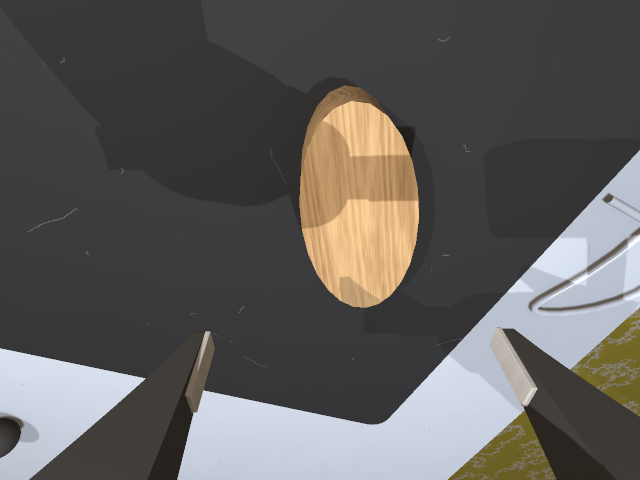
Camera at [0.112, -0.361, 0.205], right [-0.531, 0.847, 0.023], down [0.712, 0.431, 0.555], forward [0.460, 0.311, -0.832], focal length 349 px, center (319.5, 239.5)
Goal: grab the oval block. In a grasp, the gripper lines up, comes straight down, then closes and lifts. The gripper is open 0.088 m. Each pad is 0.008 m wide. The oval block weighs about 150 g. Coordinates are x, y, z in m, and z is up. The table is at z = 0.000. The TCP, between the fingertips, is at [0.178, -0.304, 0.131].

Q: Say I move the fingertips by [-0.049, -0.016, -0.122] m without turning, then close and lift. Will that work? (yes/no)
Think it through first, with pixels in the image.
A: Open fingertips: [274, 90] and [441, 90]
Their height above the table: 0.009 m
Way in: clear.
The fingers overlap it by 0.029 m from their tips.
They only catch its edge, so the first finger pushes it aside.
Answer: no

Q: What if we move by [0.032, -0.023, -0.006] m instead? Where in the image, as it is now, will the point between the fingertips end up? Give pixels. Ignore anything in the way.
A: [245, 355]

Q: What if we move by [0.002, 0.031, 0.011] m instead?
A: [435, 402]
